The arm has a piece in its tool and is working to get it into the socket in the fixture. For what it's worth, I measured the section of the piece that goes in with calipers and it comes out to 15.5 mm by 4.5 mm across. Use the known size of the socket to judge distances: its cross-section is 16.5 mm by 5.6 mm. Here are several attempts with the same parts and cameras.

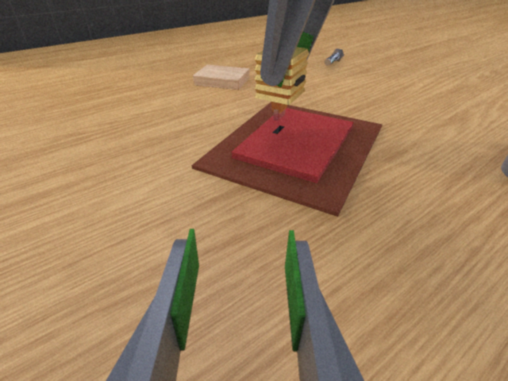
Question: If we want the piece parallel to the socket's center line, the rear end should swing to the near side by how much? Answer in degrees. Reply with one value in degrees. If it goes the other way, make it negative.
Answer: 0
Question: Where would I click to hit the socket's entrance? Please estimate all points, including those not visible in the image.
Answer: (278, 129)
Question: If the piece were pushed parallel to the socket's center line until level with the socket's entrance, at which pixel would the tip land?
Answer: (278, 129)
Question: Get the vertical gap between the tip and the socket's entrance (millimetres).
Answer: 12

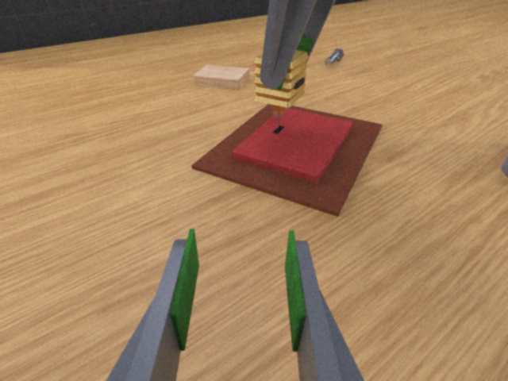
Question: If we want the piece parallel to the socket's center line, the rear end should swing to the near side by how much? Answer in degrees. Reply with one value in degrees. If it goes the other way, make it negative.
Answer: 0
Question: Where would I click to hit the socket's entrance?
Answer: (278, 129)
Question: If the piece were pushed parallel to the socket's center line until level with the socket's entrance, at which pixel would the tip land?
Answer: (278, 129)
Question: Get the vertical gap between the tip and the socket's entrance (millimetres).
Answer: 10

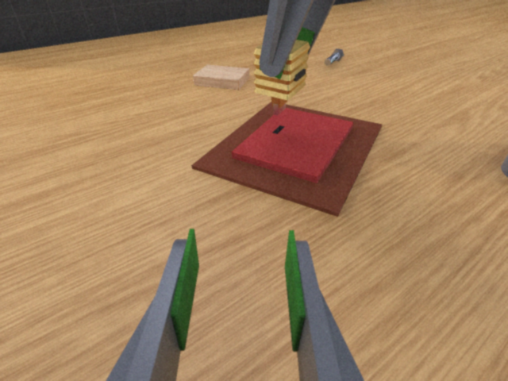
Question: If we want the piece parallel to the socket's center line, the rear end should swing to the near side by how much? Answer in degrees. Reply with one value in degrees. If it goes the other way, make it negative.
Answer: -3
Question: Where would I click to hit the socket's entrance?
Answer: (278, 129)
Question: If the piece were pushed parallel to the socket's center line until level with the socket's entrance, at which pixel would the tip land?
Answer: (278, 129)
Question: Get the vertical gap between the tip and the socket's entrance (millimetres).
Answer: 17

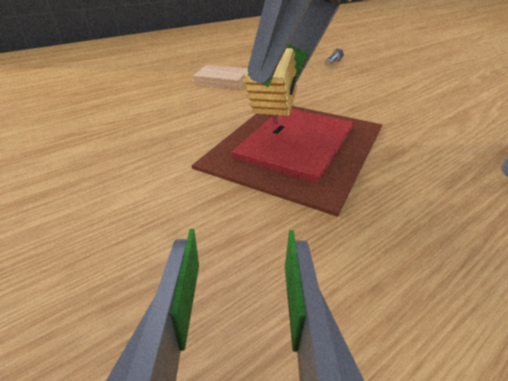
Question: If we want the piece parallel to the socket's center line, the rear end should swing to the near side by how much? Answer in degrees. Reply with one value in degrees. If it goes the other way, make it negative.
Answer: -19
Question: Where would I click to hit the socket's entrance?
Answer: (278, 129)
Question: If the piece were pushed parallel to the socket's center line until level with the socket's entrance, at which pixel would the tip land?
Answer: (276, 131)
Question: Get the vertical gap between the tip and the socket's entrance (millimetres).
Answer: 13

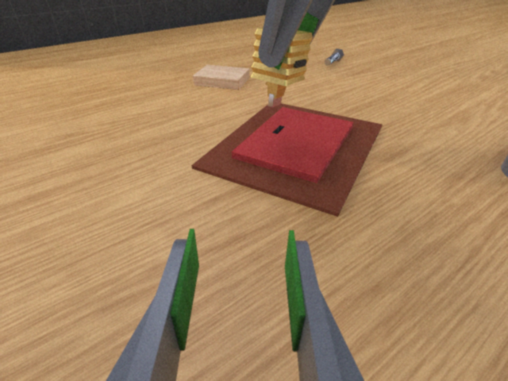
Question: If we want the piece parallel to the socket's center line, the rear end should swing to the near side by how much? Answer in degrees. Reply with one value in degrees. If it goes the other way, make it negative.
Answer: 6
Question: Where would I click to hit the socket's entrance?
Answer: (278, 129)
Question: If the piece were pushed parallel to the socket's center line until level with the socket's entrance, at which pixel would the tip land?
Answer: (273, 135)
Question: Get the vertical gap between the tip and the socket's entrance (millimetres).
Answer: 28

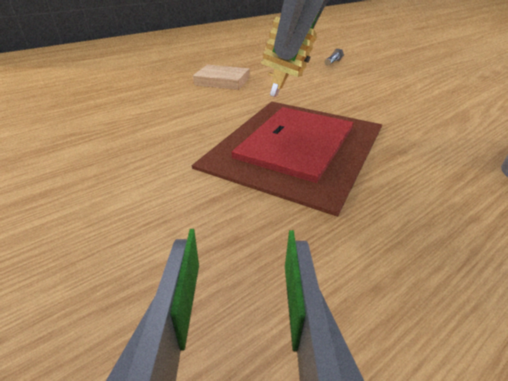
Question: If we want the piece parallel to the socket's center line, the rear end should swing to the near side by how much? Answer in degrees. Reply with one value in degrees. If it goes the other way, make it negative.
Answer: 13
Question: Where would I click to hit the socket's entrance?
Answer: (278, 129)
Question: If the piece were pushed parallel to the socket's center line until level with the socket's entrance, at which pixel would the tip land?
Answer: (272, 129)
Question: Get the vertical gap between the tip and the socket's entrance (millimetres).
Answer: 31

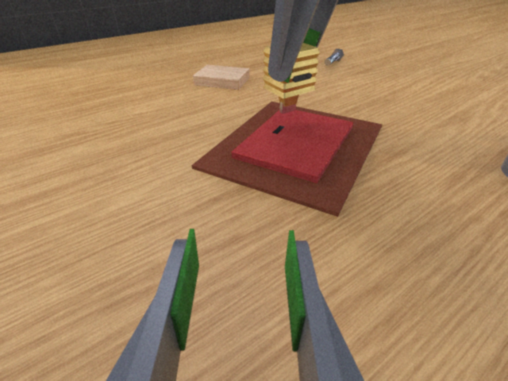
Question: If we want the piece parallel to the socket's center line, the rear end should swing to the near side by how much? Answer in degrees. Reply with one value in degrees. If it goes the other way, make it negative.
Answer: 0
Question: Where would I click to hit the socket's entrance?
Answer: (278, 129)
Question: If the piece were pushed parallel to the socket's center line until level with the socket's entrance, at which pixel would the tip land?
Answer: (287, 122)
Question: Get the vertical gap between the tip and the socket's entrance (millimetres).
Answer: 11

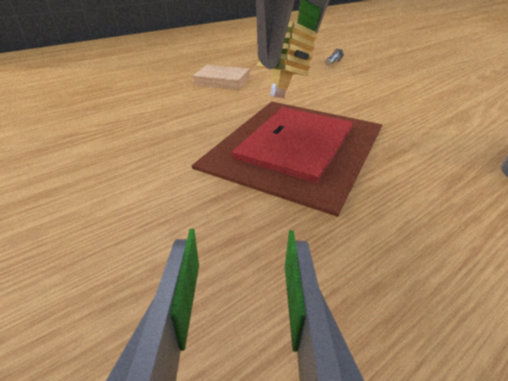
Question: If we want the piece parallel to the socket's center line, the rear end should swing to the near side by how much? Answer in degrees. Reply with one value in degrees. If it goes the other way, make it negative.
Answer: 20
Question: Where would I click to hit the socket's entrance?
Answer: (278, 129)
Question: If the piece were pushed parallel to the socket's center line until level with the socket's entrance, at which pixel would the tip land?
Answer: (275, 127)
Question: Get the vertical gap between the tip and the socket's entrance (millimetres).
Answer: 28
